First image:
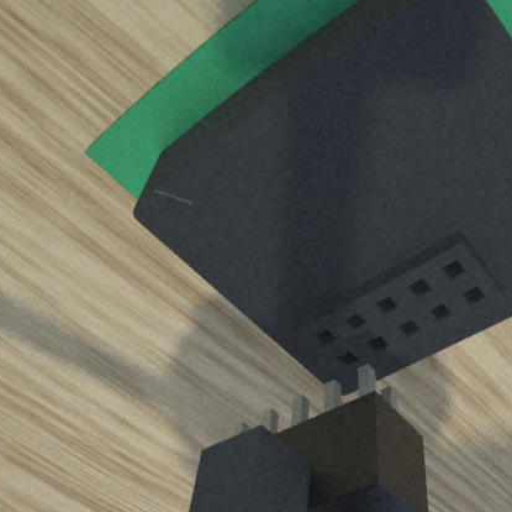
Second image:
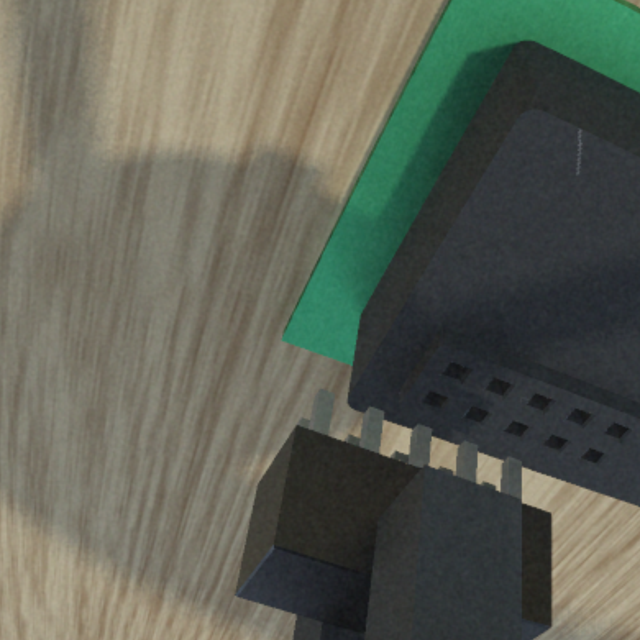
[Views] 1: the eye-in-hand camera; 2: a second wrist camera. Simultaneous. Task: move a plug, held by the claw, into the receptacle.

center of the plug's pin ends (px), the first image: (312, 409)
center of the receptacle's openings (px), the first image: (398, 318)
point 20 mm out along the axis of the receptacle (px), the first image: (400, 391)
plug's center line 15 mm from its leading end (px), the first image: (310, 470)
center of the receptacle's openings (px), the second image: (527, 417)
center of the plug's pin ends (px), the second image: (410, 443)
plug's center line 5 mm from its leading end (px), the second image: (407, 470)
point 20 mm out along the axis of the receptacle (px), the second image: (529, 512)
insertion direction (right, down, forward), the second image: [0.09, -0.74, 0.67]
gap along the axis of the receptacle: 0.0145 m
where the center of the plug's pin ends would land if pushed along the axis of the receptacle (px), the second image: (416, 376)
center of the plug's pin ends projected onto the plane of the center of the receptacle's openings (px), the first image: (317, 358)

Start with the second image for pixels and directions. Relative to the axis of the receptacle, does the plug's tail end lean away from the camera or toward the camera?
away

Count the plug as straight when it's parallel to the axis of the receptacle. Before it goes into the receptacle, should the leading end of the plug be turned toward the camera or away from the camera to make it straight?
away

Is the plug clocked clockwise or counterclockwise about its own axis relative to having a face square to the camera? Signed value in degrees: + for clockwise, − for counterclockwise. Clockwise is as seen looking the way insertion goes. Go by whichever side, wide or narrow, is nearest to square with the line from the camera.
23

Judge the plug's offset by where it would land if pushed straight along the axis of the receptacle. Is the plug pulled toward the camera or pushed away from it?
pulled

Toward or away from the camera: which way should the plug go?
Away from the camera

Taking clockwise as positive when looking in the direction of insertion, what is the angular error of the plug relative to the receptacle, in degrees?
2°

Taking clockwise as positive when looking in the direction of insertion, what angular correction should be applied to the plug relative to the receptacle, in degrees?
-2°
